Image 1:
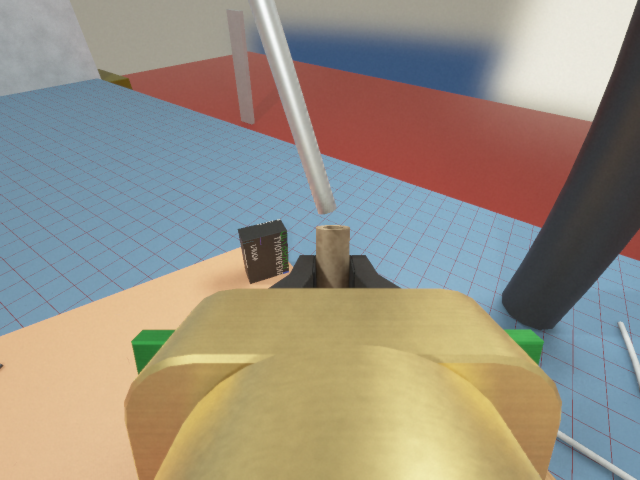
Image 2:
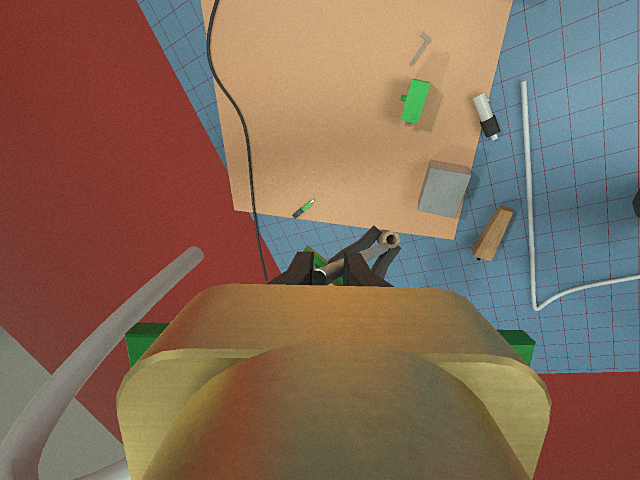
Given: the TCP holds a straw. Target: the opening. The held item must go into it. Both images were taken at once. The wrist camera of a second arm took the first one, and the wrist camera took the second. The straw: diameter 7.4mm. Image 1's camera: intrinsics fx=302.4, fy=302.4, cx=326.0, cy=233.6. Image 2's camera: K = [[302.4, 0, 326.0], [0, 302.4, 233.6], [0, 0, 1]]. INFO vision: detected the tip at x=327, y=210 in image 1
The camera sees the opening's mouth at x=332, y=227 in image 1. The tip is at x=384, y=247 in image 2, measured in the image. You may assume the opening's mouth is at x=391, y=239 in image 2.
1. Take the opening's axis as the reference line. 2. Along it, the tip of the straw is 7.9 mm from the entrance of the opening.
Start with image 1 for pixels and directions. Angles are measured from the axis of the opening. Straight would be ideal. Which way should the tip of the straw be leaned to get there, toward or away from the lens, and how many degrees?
Toward the lens, 14°
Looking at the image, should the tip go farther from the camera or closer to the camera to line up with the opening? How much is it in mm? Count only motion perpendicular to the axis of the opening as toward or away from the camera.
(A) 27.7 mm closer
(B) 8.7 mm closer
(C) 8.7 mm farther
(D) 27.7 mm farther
C
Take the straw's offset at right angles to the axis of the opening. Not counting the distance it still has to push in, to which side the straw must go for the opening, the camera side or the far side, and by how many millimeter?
To the far side, 8.7 mm.
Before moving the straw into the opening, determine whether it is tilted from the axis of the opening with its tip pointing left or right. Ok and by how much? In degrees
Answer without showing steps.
17° right
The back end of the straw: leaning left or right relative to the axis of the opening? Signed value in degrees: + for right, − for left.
-17
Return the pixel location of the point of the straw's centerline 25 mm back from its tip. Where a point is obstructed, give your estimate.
x=307, y=145
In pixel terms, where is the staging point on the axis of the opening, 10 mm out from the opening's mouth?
x=333, y=203
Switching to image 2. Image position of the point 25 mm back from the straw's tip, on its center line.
x=378, y=250
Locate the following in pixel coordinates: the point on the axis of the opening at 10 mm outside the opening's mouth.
x=394, y=240
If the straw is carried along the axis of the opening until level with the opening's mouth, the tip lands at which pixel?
x=382, y=246
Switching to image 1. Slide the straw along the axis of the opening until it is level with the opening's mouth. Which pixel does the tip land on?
x=327, y=230
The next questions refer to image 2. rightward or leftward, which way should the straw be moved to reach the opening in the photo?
rightward
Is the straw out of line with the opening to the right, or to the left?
left
